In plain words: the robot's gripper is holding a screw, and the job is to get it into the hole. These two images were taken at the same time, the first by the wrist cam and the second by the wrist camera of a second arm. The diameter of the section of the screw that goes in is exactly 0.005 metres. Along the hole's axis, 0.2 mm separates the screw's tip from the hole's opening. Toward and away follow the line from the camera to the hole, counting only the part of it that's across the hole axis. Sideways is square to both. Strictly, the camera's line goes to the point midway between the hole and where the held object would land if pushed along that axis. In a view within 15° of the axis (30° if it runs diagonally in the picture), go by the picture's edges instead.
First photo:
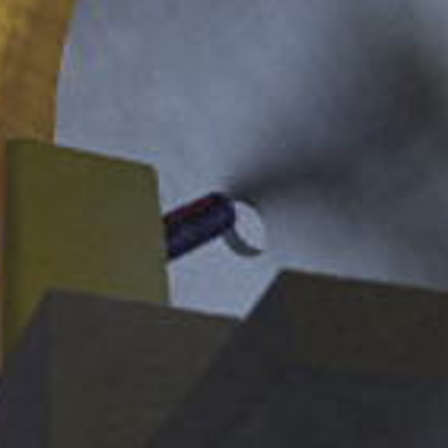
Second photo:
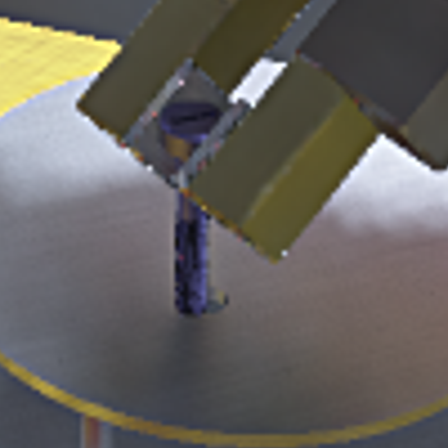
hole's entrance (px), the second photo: [206, 299]
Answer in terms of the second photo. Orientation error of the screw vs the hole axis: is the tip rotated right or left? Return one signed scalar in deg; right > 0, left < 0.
2
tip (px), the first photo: [220, 212]
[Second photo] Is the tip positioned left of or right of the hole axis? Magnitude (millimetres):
2.2 mm left
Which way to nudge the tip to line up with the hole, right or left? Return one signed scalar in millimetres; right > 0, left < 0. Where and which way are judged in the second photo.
2.2
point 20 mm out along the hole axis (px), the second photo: [212, 194]
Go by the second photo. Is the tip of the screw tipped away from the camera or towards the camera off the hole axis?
away
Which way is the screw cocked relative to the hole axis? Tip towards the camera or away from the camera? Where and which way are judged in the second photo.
away
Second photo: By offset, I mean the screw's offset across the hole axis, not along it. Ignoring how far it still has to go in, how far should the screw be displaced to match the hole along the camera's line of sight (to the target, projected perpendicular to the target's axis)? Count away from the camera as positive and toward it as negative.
+2.2 mm
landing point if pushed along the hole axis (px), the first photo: [222, 211]
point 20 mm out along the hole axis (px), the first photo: [110, 304]
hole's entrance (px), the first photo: [241, 230]
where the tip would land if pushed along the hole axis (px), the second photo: [191, 308]
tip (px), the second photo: [191, 306]
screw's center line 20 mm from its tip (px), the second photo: [192, 203]
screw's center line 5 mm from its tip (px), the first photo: [188, 227]
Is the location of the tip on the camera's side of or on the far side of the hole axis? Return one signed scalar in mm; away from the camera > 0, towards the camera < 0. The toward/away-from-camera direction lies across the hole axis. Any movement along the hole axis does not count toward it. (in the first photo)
1.2
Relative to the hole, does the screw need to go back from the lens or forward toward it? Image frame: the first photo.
Forward toward the lens, 1.2 mm.
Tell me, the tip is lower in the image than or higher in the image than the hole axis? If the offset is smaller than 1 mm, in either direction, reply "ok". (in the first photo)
higher
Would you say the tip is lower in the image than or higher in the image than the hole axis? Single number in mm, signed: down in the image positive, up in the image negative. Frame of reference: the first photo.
-2.8
